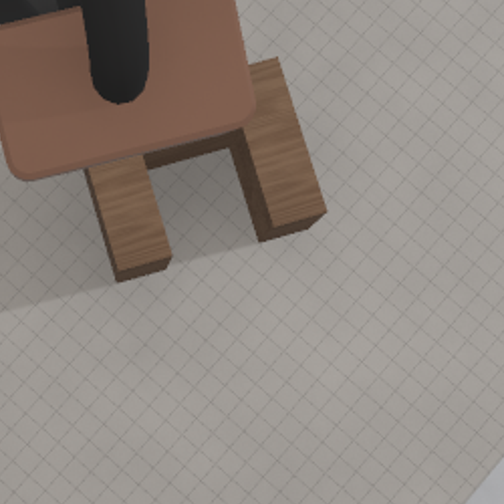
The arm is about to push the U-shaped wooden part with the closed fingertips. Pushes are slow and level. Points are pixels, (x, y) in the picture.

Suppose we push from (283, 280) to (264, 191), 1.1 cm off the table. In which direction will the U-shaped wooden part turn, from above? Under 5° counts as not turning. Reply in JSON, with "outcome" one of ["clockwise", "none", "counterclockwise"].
{"outcome": "counterclockwise"}
